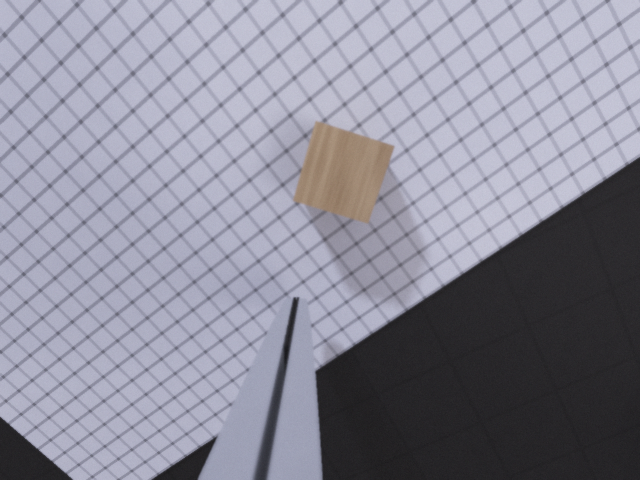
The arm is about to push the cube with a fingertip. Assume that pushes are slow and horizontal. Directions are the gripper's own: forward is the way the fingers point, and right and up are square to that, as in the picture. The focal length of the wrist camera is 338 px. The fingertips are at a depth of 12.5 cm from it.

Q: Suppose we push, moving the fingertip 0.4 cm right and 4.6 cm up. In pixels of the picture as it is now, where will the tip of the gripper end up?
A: (305, 187)

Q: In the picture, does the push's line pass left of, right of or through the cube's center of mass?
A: Left of it

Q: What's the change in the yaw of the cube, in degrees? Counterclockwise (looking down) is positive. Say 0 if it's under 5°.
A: -29
